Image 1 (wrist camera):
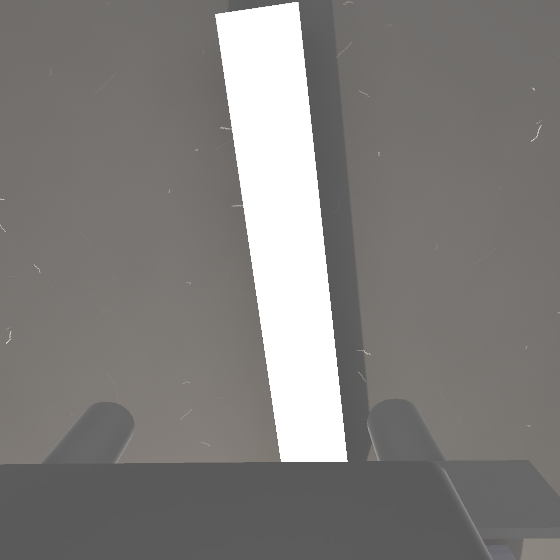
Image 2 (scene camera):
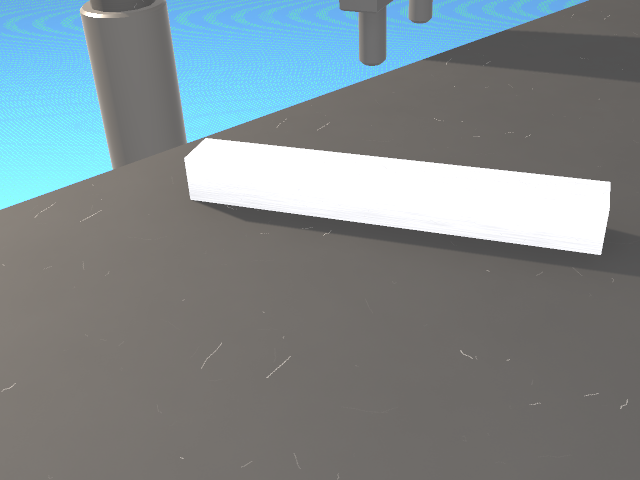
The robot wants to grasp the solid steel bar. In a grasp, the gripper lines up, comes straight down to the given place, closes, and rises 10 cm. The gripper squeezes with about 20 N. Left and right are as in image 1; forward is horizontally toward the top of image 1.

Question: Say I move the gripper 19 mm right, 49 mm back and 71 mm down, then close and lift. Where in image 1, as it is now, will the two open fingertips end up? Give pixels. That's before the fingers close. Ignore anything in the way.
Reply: [240, 431] and [376, 430]

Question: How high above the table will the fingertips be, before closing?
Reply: 28 mm

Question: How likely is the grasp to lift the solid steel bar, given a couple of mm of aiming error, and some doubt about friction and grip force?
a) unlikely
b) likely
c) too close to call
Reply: a

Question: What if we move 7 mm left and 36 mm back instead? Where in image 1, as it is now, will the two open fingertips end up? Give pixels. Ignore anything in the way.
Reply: [122, 534] and [335, 533]

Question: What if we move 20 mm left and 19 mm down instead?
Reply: [93, 385] and [289, 383]

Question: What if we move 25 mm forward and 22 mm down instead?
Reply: [154, 305] and [356, 303]

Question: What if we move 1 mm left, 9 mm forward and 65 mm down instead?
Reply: [185, 310] and [335, 308]

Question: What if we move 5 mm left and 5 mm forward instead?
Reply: [115, 403] and [346, 401]

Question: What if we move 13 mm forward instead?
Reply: [133, 376] and [368, 373]
